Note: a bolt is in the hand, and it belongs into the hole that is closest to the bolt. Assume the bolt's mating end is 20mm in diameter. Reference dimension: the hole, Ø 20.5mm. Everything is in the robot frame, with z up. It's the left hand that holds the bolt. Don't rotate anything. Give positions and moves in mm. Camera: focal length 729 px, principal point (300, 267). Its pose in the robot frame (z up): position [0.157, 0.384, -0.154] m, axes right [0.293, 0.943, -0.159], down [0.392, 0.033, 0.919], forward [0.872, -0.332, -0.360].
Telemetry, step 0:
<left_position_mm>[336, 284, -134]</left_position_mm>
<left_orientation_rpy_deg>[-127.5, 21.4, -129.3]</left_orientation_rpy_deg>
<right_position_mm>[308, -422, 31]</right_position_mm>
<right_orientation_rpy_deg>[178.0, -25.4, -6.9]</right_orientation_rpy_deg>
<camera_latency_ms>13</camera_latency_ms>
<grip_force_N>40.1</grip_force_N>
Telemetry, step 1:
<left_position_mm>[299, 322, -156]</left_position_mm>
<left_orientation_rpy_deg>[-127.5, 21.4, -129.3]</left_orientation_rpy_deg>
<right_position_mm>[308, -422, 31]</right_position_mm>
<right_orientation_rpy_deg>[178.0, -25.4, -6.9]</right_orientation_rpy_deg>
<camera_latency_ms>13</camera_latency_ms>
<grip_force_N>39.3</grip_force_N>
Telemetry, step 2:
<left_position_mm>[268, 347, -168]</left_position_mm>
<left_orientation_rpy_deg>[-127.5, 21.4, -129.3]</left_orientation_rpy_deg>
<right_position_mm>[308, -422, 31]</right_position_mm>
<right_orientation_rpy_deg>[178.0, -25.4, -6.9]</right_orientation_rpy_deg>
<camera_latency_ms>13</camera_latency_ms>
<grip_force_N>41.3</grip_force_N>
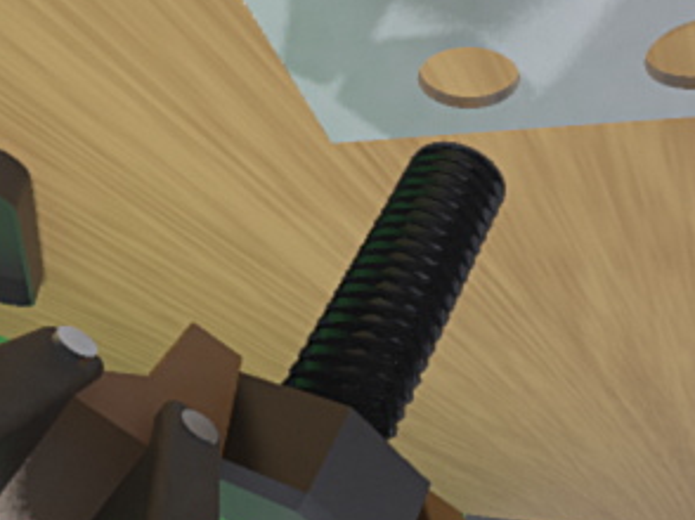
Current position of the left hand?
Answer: [268, 347, -168]

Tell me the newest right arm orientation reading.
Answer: [178.0, -25.4, -6.9]
